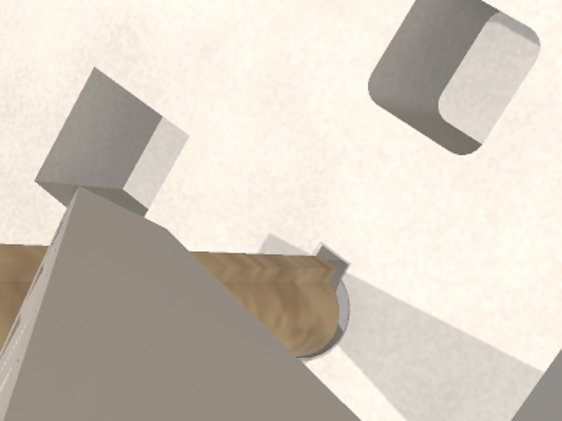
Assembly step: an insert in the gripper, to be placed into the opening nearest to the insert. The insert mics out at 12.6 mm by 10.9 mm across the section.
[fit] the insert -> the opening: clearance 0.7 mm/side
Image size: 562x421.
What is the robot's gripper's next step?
It's lined up and straight, so guide it straight in.
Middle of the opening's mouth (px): [300, 308]
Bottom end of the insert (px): [298, 311]
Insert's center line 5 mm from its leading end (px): [279, 311]
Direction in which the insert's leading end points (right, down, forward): [0.60, 0.04, 0.80]
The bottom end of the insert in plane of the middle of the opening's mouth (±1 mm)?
Yes
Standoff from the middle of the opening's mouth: 0.2 mm
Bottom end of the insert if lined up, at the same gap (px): [299, 308]
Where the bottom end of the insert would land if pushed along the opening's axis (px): [299, 311]
